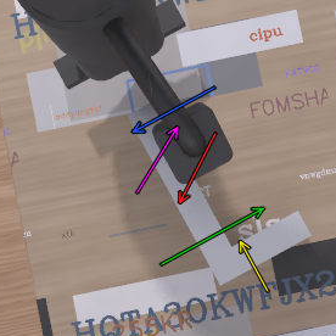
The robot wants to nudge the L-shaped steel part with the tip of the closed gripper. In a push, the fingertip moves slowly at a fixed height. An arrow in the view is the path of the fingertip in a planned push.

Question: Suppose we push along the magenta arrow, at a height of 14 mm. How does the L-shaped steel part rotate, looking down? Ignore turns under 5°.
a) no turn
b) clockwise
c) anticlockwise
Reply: b
